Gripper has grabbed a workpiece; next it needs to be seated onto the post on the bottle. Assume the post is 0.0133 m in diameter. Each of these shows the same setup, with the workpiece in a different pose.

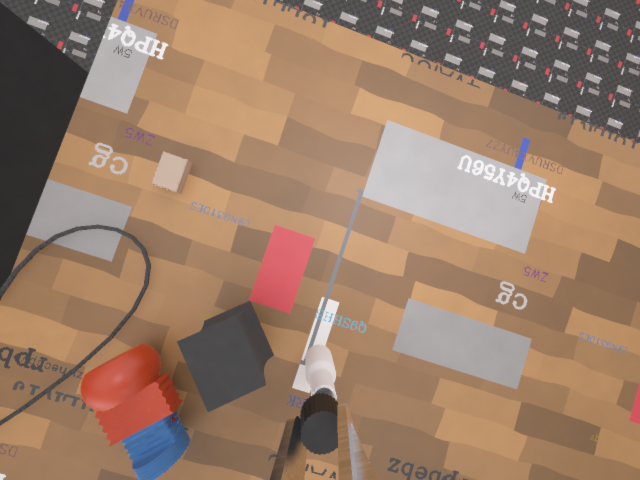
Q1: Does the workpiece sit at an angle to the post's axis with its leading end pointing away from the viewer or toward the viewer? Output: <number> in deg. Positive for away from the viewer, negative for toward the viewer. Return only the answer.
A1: -3
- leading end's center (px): x=320, y=412
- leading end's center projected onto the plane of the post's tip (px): x=318, y=397
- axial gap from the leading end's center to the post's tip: 11.6 mm

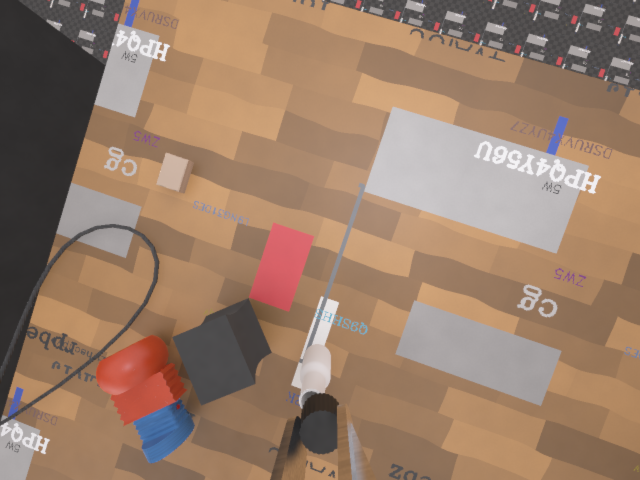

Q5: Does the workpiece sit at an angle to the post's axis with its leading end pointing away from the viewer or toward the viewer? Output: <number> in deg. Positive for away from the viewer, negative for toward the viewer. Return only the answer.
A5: 1
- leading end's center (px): x=321, y=412
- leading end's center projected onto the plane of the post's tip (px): x=322, y=399
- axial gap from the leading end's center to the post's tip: 9.0 mm

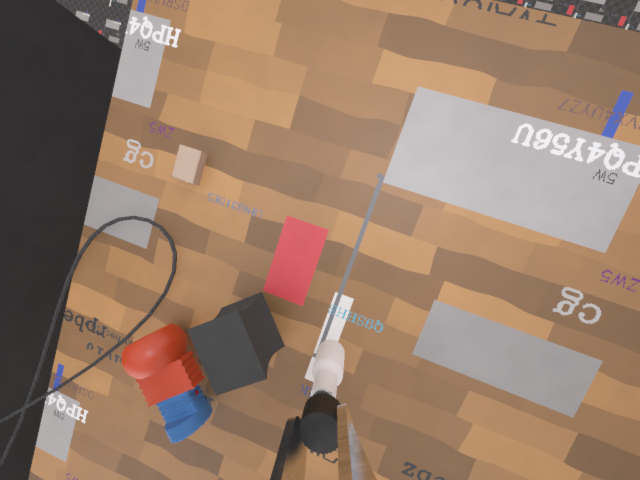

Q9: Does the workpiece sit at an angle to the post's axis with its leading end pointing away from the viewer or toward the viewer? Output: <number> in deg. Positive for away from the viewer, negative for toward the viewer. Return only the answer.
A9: 0
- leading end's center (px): x=323, y=411
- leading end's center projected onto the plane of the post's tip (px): x=325, y=400
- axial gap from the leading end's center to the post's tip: 7.6 mm

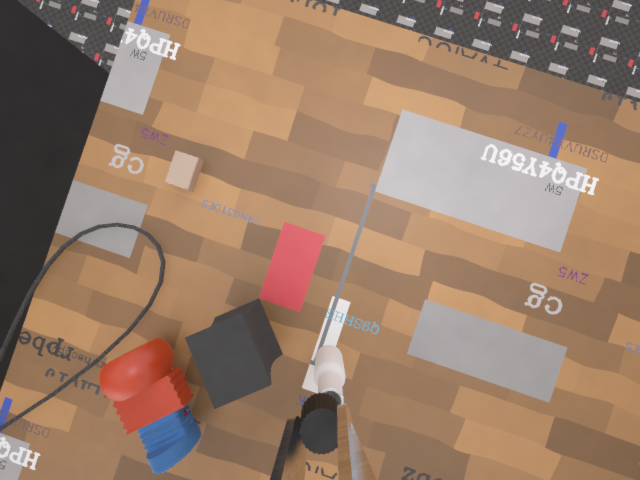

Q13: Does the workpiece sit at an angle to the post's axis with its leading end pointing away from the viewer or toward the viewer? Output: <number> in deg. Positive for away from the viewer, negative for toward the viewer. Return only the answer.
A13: 2
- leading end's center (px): x=321, y=413
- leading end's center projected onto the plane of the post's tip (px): x=321, y=403
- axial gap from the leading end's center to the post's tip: 6.7 mm

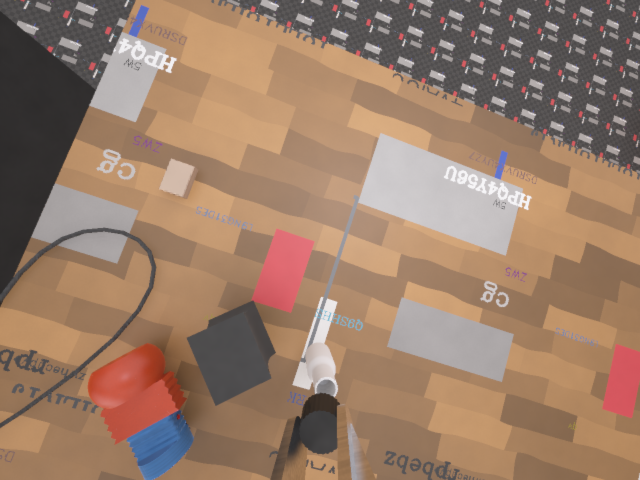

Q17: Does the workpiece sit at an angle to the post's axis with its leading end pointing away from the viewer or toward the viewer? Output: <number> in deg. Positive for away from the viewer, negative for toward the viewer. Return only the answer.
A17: -2
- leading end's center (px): x=322, y=412
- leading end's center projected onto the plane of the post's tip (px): x=318, y=388
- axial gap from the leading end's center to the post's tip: 19.8 mm

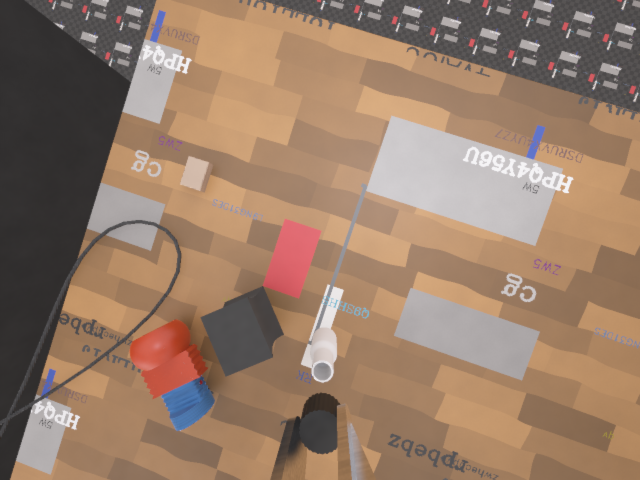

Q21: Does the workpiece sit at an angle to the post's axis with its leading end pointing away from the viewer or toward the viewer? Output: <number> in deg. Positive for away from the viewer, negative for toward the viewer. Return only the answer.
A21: 1
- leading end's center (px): x=322, y=412
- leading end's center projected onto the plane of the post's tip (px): x=324, y=376
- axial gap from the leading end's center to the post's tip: 29.2 mm

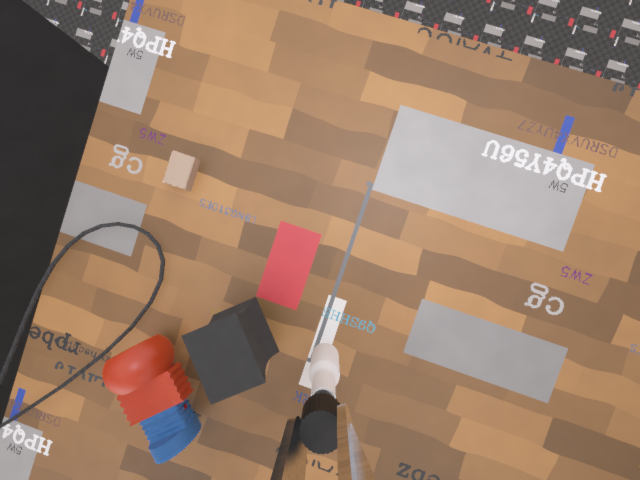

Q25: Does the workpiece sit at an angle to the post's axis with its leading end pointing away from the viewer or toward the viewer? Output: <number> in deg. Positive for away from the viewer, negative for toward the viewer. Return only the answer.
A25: 0
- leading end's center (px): x=322, y=412
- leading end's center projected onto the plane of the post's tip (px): x=322, y=400
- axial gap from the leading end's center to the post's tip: 8.6 mm
